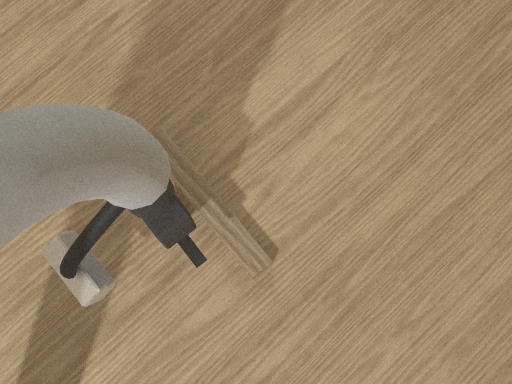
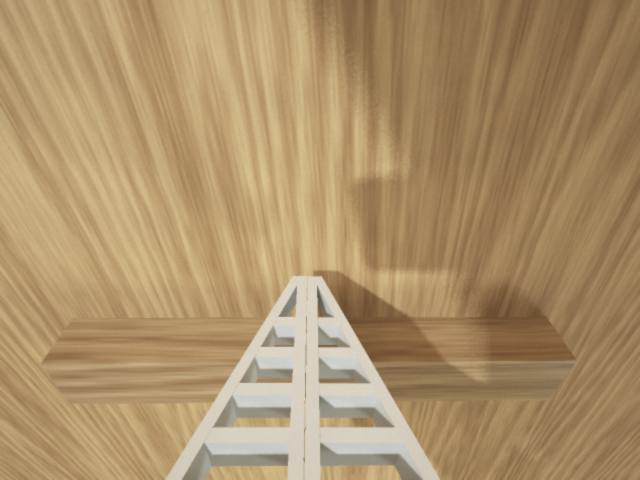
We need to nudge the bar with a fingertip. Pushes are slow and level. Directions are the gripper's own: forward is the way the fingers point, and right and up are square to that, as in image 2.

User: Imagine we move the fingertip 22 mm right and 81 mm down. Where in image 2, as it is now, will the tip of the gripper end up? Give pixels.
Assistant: (354, 419)

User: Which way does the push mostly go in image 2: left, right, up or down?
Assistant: down

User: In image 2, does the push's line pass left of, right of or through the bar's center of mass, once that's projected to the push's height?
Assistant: Right of it

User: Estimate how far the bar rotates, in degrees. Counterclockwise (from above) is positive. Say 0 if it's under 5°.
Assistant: -18
